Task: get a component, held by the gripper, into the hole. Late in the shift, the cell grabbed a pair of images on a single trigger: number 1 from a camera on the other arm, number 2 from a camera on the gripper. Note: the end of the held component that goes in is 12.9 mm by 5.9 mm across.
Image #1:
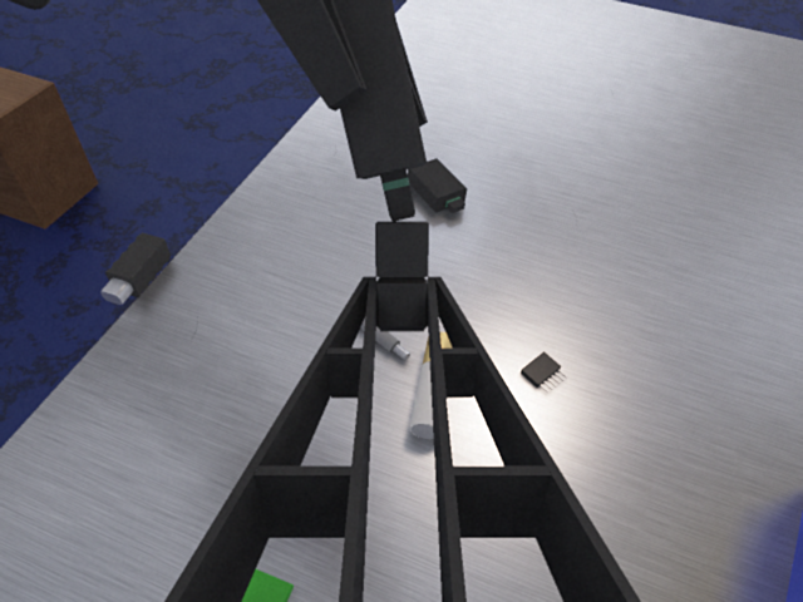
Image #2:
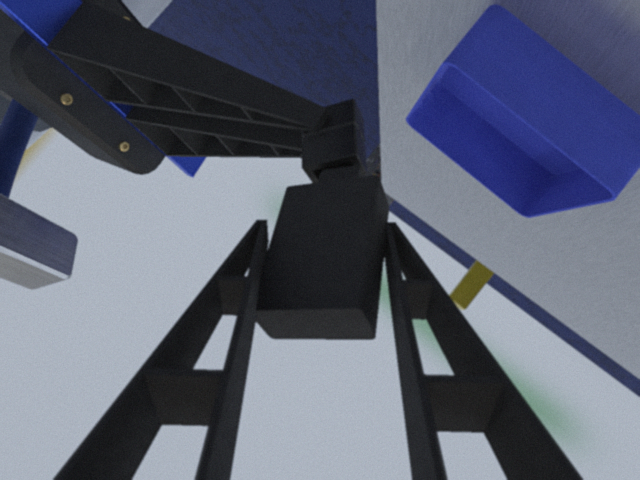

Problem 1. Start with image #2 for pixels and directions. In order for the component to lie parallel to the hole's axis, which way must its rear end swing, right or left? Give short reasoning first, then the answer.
Tip at [342, 173]
50 mm back along its center line: [314, 312]
If it were straight, that would be at [347, 327]
The difference has a component of 31.5 px left
At about 3.87 px/mm, that's 31.5 / 3.87 = 8.1 mm
Its rear end leans asin(8.1 / 50) = 9° that way, so its tip points right
=> right

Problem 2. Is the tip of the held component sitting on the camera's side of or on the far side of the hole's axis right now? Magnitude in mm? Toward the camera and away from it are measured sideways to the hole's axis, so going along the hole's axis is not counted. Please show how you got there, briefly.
Image #2: tip at [342, 173], hole at [334, 171]
Image #1: tip at [403, 217], hole at [402, 222]
Let g be the gap along the axis, d the offset away from image #2's camera, and s the offset to the right in image #2
s ≈ 2.5 mm
In image #2 it looks 0.8 mm out along the axis: 0.81 g + 0.59 d - 0.01 s = 0.8
In image #1 it looks 0.4 mm across the axis (right is positive): 0.95 d + 0.32 s = 0.4
Solving: g = 1.3 mm, d = -0.4 mm
=> 0.4 mm to the camera's side

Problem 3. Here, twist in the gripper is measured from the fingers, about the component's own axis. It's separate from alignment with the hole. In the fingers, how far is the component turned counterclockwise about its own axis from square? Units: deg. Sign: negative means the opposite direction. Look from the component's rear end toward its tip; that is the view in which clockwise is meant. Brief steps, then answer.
Across its tip, its midline runs from [325, 175] to [359, 171]
Square in the fingers, that would run from [324, 171] to [360, 175]
So it's rolled about 19° counterclockwise
=> 19

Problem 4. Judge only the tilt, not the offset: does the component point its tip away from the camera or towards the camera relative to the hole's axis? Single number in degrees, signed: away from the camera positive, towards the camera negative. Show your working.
If it were straight, the component would be seen about 54° from end-on
It's seen about 44° from end-on
Its rear end leans 54 - 44 = 10° towards the camera, so its tip points away from the camera
=> 10

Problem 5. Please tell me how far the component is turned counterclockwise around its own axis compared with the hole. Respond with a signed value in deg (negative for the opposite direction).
-1
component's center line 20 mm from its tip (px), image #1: [384, 131]
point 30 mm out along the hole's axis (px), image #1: [402, 88]
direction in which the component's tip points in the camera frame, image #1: [0.22, 0.96, 0.19]
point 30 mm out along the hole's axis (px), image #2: [336, 256]
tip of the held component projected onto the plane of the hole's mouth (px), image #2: [342, 170]
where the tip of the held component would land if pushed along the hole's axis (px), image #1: [403, 223]

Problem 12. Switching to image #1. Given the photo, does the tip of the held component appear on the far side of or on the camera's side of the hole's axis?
far side
